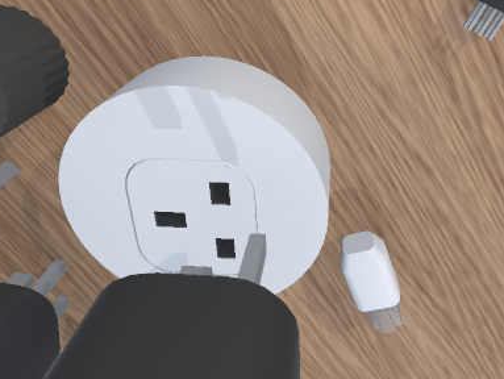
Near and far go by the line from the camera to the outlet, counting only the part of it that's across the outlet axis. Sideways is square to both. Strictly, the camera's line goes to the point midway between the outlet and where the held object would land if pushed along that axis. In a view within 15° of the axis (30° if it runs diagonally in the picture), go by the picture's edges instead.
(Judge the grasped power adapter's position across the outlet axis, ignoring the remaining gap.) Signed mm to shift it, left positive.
14.3 mm
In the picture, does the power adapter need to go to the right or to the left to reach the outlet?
It needs to go to the left.
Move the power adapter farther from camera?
Yes
